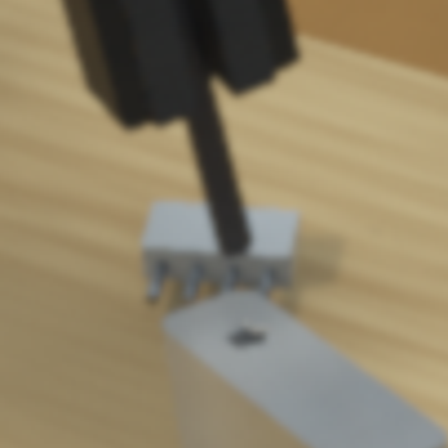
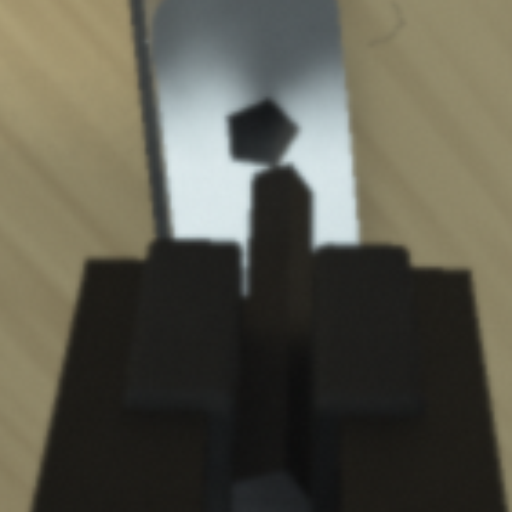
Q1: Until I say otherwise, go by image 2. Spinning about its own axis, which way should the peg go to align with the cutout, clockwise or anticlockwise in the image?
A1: It should go anticlockwise.
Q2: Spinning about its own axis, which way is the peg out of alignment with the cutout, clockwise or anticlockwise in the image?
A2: It's out clockwise.
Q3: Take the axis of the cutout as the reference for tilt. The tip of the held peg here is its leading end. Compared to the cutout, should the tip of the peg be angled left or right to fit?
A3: Left.
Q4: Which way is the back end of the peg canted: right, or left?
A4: It's canted left.
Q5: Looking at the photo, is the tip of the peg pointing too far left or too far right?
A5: It's pointing too far right.
